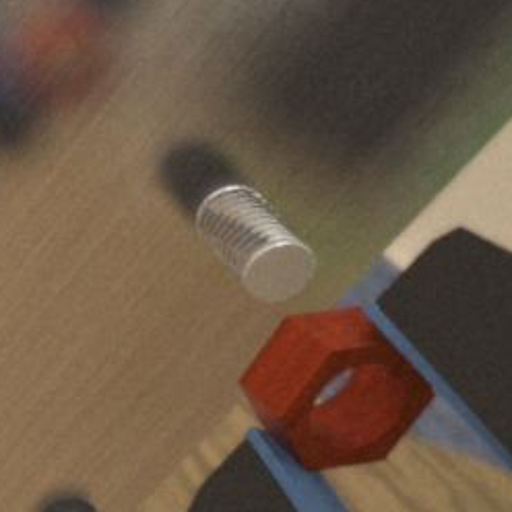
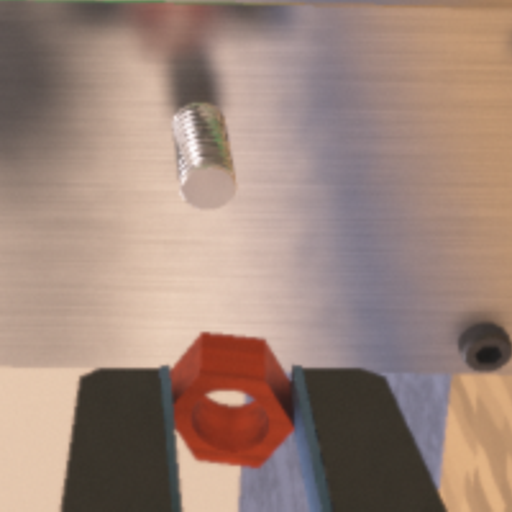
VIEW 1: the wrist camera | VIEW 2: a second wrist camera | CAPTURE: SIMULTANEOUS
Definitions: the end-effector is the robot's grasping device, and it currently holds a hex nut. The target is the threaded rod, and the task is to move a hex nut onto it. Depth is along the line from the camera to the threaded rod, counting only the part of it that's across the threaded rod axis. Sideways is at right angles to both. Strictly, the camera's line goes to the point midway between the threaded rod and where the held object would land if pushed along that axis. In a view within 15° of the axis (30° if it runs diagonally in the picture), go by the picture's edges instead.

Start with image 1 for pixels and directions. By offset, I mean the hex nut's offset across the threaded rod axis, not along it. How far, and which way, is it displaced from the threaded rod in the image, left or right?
2.8 mm left
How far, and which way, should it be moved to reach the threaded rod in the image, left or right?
2.8 mm right
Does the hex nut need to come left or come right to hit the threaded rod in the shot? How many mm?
Right, 2.8 mm
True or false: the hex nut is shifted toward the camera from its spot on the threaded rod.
True
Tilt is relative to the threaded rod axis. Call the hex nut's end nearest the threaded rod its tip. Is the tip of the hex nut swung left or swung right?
It's swung left.
